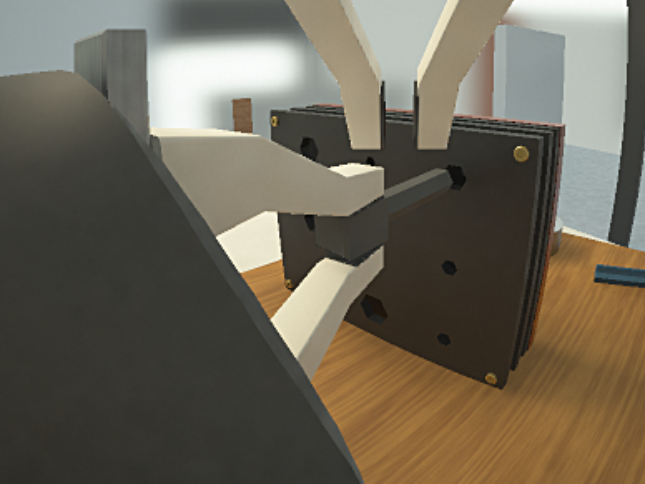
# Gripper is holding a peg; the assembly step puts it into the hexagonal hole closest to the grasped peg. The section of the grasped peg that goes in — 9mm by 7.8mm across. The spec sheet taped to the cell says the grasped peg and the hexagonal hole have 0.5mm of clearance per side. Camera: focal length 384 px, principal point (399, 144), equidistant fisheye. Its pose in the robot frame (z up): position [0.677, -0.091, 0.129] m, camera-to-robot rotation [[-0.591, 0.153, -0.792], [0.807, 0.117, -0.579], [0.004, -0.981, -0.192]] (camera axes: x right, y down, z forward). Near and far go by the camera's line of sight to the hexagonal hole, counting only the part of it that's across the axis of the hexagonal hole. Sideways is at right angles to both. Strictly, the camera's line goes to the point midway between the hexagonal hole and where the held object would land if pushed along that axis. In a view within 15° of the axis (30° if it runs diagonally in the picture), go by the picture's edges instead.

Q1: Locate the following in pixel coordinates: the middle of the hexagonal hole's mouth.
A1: (453, 177)
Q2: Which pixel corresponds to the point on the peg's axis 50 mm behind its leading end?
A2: (336, 228)
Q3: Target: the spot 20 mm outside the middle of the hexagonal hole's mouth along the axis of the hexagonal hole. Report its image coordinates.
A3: (423, 191)
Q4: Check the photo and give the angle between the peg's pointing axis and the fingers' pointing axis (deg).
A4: 13.0 degrees
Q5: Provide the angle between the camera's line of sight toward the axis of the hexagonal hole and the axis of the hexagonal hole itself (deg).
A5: 31.6 degrees
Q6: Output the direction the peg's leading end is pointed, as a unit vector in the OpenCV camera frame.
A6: [0.62, -0.18, 0.77]
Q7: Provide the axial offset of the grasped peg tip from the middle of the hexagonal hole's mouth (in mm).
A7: 5 mm
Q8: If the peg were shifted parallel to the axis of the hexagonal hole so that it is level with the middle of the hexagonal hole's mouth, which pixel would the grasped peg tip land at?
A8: (449, 176)
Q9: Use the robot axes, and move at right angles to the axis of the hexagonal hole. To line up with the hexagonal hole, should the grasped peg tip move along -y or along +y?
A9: +y
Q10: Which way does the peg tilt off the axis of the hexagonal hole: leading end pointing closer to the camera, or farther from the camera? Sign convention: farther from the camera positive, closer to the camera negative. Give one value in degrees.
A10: -2.3
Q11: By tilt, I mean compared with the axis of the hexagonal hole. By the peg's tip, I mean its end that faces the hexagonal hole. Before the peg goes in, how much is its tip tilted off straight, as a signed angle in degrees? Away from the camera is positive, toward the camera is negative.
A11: -2.3°
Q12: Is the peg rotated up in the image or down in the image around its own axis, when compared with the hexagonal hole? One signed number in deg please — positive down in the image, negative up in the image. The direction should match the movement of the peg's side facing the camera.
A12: 1.4
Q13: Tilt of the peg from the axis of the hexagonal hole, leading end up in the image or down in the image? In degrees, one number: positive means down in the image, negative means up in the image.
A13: -0.5
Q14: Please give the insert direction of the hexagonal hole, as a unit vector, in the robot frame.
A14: [-1.00, 0.00, 0.00]
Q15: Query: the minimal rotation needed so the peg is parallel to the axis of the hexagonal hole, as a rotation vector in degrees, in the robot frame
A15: [0, -2, 2]
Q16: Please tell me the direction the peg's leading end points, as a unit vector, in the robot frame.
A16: [-1.00, 0.03, 0.03]
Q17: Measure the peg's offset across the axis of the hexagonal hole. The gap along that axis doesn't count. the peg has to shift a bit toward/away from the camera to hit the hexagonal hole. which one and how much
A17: toward, 2 mm
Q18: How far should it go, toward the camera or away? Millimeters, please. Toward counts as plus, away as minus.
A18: +2 mm
